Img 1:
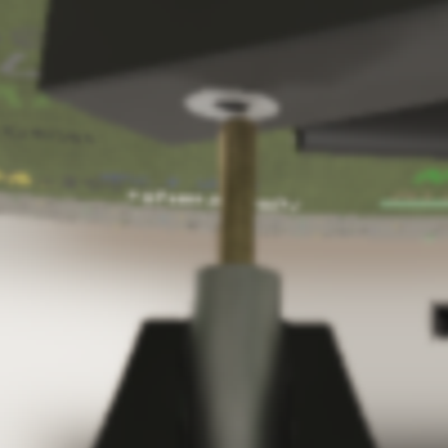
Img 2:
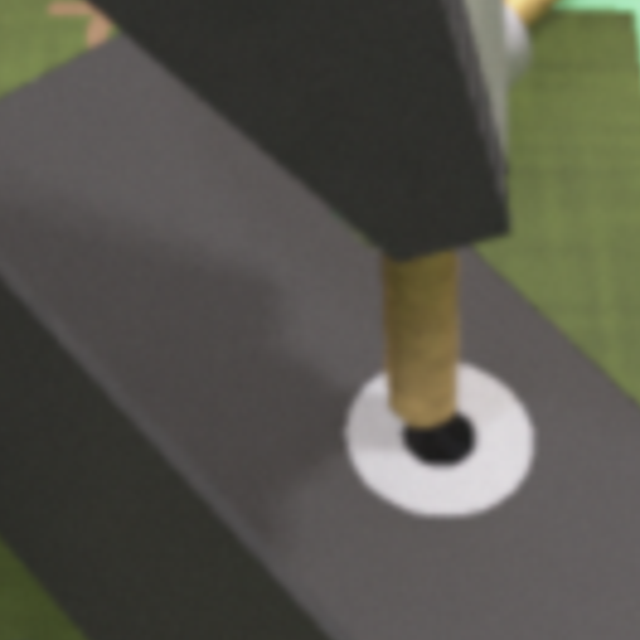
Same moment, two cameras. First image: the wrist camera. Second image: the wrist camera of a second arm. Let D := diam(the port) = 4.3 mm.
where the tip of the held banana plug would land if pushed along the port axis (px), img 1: (239, 103)
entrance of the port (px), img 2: (439, 436)
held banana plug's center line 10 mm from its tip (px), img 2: (419, 288)
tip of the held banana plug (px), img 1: (239, 119)
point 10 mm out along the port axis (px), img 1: (227, 191)
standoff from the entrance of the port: 1.9 mm
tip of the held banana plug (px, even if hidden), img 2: (423, 403)
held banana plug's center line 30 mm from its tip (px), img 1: (235, 385)
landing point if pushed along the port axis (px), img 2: (420, 423)
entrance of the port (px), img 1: (231, 105)
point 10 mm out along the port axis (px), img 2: (456, 327)
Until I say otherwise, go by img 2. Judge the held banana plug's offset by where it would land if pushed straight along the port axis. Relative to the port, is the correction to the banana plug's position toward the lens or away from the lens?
Toward the lens
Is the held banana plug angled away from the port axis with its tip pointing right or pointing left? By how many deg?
right, 6°
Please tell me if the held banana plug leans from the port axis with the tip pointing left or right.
right
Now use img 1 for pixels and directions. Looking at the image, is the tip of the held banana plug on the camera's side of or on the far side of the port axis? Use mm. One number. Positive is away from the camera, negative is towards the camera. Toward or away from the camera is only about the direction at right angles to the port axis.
-1.0
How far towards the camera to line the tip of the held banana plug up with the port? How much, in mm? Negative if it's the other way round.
-1.0
